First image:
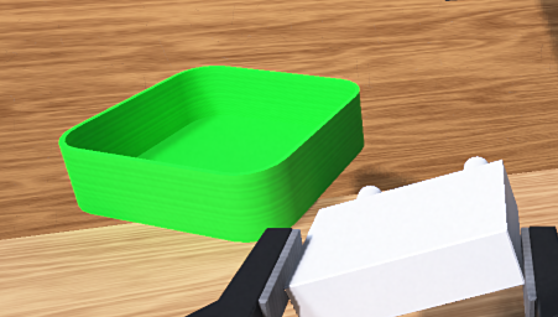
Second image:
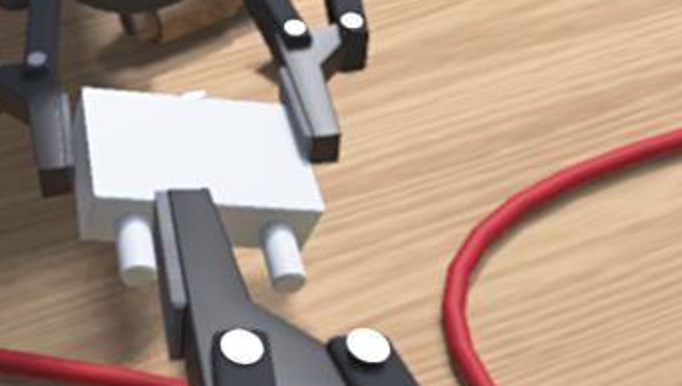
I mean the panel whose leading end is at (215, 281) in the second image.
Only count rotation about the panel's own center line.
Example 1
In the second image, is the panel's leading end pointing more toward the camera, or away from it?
toward
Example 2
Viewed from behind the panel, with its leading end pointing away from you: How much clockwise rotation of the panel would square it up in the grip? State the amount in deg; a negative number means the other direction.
17
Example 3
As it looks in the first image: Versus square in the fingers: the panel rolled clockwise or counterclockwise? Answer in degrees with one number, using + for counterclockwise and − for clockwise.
17
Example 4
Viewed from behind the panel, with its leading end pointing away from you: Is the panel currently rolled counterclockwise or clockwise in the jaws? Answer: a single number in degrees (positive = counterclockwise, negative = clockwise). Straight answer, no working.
17
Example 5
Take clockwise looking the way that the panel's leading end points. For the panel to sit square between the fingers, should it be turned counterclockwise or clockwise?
clockwise
